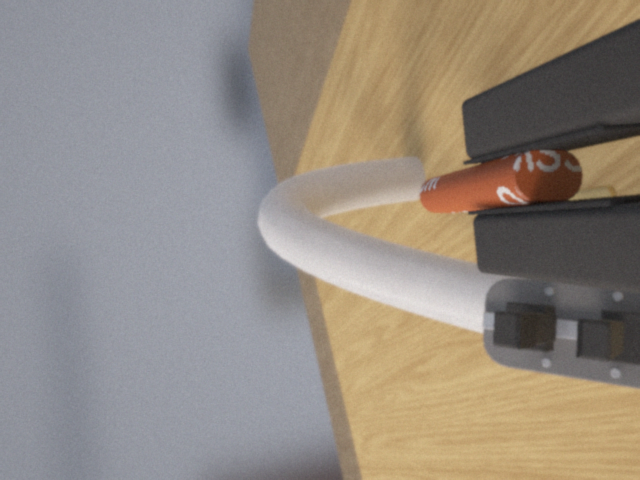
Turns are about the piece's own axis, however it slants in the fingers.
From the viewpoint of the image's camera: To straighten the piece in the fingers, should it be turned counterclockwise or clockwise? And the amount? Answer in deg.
Counterclockwise, 5°
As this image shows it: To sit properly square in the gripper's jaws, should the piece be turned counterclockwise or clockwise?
Counterclockwise
